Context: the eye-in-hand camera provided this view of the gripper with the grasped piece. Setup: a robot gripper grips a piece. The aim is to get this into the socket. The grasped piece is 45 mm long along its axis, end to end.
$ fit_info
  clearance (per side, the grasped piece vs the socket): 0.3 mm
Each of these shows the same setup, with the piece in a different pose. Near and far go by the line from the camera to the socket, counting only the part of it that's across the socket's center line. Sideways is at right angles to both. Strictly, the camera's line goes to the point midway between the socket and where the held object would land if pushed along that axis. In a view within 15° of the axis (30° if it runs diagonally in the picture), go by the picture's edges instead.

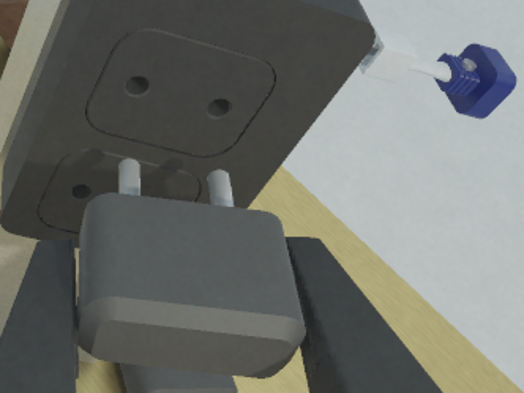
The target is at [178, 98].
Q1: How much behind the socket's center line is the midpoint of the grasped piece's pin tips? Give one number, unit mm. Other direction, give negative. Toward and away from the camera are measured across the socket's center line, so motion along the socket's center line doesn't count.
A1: 9.1
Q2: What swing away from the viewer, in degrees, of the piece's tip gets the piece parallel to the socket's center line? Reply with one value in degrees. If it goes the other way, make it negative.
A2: -3
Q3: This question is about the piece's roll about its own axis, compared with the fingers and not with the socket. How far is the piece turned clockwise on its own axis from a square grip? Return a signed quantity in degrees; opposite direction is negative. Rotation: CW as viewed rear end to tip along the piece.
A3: 7
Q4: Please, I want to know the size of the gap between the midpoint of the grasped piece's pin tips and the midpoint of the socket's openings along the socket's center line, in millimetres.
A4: 12.0 mm

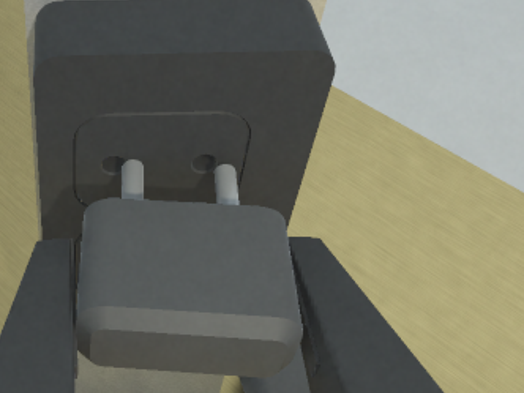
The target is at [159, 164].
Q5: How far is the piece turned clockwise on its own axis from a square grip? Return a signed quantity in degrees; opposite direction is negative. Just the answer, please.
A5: 0
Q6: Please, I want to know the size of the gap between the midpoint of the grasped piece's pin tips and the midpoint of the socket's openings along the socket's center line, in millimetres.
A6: 1.1 mm

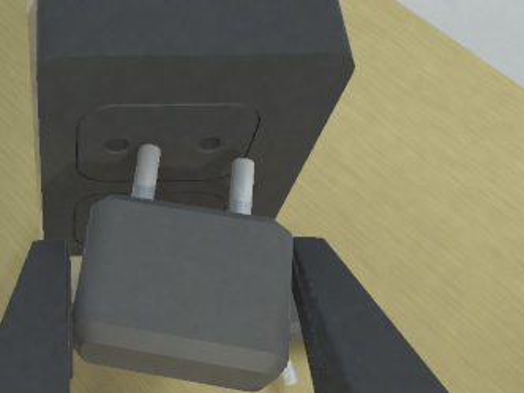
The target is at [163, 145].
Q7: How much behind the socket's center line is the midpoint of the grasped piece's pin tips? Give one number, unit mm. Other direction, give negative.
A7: 1.4
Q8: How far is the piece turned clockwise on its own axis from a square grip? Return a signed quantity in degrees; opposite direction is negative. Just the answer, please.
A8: 0
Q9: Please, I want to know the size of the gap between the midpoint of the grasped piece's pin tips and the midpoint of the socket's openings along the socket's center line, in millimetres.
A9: 2.3 mm

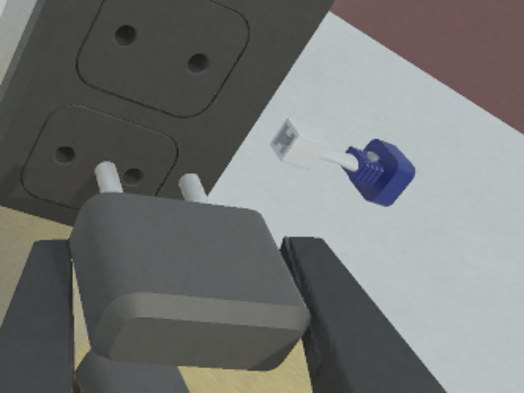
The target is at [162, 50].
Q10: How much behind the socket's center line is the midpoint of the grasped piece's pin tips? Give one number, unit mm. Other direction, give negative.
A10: 11.1
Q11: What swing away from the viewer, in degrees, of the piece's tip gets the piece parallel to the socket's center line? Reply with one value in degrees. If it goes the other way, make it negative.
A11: 7
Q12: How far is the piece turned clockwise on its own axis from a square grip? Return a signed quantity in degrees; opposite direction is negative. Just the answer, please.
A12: 16
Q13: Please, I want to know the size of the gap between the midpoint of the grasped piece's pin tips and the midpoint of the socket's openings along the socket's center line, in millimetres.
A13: 27.1 mm

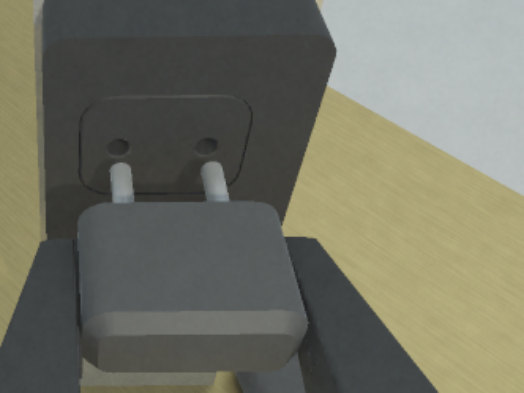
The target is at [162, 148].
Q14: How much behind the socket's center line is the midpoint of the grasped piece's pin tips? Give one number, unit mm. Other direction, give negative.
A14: 0.0
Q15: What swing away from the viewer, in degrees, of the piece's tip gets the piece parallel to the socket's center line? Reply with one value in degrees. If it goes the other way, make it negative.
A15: 0
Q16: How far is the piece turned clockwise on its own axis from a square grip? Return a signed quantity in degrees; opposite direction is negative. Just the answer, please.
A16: 0
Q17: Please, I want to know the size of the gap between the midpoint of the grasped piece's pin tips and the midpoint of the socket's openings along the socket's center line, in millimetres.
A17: 6.1 mm
